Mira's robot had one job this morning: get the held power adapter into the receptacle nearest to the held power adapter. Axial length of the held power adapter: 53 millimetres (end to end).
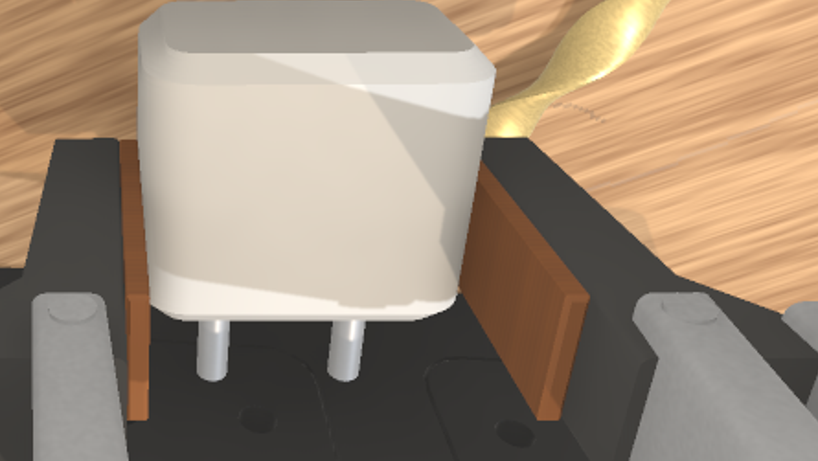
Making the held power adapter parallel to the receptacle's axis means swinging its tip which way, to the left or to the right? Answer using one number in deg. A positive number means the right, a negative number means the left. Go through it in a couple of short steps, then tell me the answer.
Tip at (276, 374)
50 mm back along its center line: (305, 48)
If it were straight, that would be at (340, 59)
The difference has a component of 35.3 px to the left
At about 8.37 px/mm, that's 35.3 / 8.37 = 4.2 mm
Its back end leans asin(4.2 / 50) = 5° that way, so its tip points to the right
Final answer: -5
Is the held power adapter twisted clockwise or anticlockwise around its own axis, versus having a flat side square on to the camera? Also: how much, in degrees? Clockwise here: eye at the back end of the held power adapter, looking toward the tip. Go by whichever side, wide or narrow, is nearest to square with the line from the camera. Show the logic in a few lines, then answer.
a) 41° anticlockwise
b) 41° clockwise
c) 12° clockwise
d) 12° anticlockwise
Across its tip, its midline runs from (197, 374) to (356, 374)
Square to the camera, that would run from (197, 363) to (359, 384)
So it's rolled about 12° anticlockwise
Final answer: d
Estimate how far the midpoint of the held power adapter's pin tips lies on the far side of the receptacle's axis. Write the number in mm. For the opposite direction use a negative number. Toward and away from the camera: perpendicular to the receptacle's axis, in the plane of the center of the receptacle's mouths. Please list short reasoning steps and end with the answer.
Tip at (276, 374), receptacle at (189, 415)
Gap along the axis ≈ 1.0 mm
Pushed straight in, it lands at (275, 379)
Its miss has a component of 53.6 px further from the camera
Scale that way ≈ 4.79 px/mm
Offset = 53.6 / 4.79 = 11.2 mm
Final answer: 11.2
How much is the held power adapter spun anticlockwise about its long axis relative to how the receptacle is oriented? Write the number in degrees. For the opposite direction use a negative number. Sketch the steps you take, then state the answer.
Across its tip, its midline runs from (197, 374) to (356, 374)
Matched to the receptacle, that would run from (197, 374) to (356, 374)
So it's rolled about 0°
Final answer: 0
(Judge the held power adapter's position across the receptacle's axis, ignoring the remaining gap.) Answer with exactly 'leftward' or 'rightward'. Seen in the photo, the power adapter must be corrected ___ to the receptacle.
leftward
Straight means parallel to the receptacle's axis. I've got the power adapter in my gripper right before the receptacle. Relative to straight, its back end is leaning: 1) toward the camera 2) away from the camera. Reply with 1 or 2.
2
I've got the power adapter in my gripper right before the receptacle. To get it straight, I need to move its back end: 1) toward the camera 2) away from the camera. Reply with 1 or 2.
1
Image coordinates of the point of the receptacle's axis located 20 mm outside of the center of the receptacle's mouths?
(206, 300)
